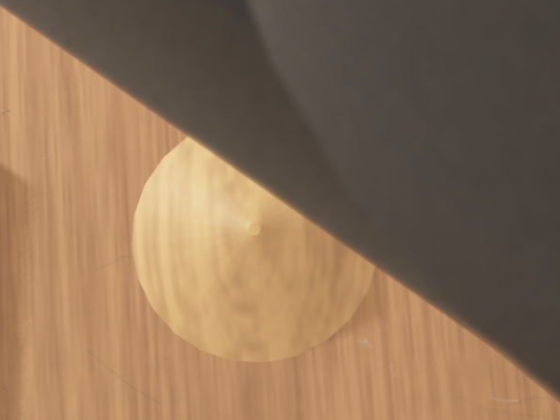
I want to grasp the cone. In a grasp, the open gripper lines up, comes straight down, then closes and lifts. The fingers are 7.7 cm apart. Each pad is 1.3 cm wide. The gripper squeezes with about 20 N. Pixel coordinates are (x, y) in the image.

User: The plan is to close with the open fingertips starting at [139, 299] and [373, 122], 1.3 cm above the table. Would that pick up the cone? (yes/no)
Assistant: no
